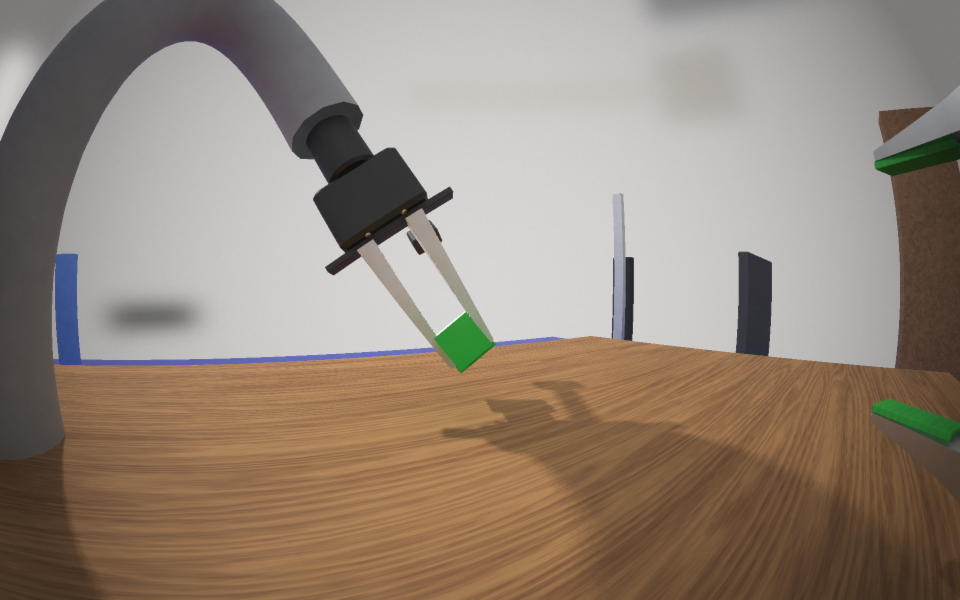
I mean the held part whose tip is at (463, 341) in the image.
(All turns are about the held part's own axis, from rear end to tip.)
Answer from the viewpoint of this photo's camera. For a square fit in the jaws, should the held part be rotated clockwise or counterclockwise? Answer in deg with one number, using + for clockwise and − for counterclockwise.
+6
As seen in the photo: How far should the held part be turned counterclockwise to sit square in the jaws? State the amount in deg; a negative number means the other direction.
-6
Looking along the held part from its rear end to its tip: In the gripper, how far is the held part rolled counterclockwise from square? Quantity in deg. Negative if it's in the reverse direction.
-6
